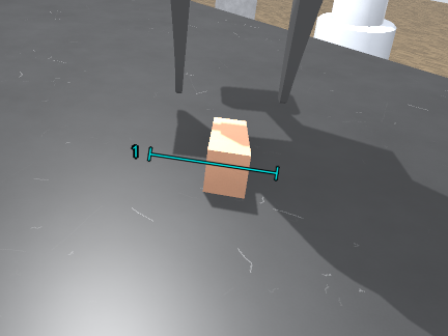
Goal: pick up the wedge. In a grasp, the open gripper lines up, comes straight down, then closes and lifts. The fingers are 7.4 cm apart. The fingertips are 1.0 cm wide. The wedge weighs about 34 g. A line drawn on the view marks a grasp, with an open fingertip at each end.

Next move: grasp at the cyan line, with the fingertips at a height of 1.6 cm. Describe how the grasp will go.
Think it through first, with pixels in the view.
Open fingertips: (149, 154) and (276, 173)
Way in: clear.
The fingers overlap it by 1.2 cm from their tips.
Width at the pads: 2.4 cm
Once gripped, the pads press on it head-on.
Weight: about 34 g
Center of mass: (227, 150), 3.0 cm horizontally from the middle of where it's gripped
The pads can hold that.
Answer: It's held firmly, and lifts cleanly.
